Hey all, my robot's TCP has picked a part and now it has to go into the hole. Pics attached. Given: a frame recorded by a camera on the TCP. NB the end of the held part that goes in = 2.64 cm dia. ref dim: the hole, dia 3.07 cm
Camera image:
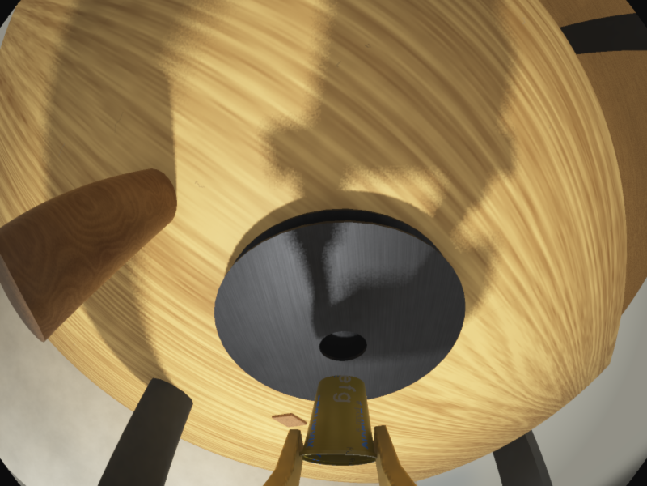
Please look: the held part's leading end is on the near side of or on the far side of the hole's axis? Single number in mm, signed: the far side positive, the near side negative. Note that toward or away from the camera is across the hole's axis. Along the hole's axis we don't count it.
2.1
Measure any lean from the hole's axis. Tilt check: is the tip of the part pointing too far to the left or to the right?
right
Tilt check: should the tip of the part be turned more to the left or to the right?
left
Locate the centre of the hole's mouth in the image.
(343, 347)
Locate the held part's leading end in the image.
(341, 386)
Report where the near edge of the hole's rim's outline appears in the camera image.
(342, 331)
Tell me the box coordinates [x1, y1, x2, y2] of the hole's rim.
[319, 331, 366, 361]
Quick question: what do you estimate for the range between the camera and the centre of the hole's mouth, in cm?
15.9 cm
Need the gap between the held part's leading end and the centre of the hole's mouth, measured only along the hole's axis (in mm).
28.2
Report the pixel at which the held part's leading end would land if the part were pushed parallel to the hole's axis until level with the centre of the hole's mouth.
(340, 349)
